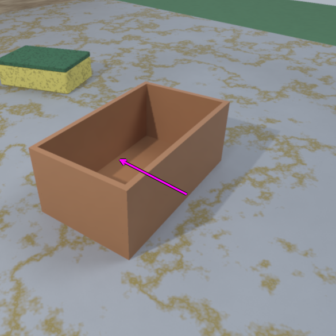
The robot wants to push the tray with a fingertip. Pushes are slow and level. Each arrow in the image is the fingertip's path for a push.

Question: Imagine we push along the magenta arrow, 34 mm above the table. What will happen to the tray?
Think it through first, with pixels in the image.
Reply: The push goes from (186, 194) to (120, 160).
In the image, it goes mostly left.
The center of mass is at (138, 161). Projected to the push's height, it's at (138, 146).
The push's line passes below the center of mass.
Pushing left, below the center of mass, turns it clockwise.
Answer: It slides, and turns clockwise by about 25° (seen from above).
